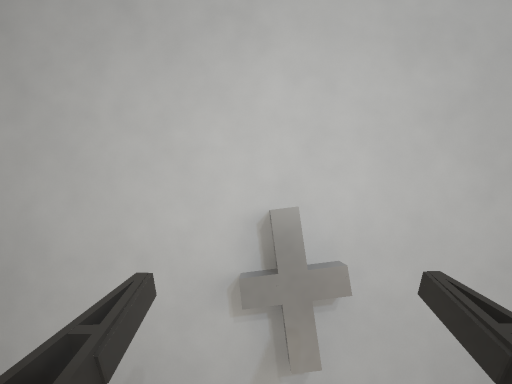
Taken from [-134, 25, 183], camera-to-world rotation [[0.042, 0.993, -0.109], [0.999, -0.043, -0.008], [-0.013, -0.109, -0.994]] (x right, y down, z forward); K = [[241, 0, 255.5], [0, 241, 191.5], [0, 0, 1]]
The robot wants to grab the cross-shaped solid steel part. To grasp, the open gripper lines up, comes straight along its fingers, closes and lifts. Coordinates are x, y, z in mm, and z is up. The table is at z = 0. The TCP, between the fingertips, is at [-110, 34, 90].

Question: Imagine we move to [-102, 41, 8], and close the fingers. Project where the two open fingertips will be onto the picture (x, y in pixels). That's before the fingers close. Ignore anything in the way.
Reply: [215, 264] and [354, 263]

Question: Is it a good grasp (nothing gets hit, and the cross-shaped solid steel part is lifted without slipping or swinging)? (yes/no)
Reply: yes

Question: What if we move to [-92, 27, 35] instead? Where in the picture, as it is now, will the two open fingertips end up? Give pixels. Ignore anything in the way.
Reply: [184, 289] and [350, 288]

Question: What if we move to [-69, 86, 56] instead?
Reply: [289, 345] and [489, 345]

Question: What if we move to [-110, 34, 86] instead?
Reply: [159, 280] and [412, 279]

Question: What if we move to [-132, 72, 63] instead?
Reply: [256, 219] and [455, 217]

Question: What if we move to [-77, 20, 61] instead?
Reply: [153, 338] and [357, 338]

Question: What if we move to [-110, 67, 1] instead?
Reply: [251, 249] and [384, 248]

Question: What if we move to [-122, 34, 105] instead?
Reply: [135, 257] and [445, 255]

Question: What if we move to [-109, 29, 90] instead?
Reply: [141, 285] and [405, 284]
